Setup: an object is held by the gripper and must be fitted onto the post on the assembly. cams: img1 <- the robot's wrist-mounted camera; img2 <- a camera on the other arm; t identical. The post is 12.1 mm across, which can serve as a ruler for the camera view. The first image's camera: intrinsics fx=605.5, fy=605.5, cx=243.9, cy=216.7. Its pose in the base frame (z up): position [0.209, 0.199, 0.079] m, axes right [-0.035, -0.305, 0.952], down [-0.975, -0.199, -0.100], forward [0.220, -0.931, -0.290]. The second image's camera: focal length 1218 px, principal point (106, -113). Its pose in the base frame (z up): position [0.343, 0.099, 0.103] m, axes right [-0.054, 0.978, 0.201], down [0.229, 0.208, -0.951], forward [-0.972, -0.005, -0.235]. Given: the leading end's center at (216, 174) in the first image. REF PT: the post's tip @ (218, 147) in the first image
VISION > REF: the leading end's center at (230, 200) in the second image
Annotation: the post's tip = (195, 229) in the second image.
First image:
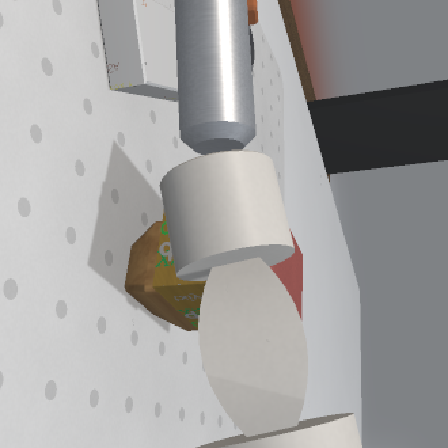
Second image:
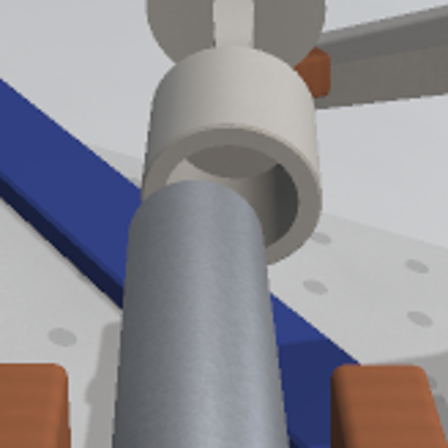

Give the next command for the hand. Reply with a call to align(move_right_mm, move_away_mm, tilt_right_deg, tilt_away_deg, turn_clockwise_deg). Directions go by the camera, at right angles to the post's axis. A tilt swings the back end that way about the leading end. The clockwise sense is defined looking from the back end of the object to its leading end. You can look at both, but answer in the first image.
align(0.5, 3.4, -9, 4, 0)
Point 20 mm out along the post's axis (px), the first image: (225, 273)
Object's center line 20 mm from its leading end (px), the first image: (244, 304)
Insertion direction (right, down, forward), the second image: [-0.06, 0.25, -0.97]
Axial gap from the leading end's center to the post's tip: 5.5 mm
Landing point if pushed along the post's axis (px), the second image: (233, 231)
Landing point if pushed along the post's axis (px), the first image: (214, 140)
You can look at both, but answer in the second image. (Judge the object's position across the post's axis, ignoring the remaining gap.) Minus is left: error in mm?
3.4 mm
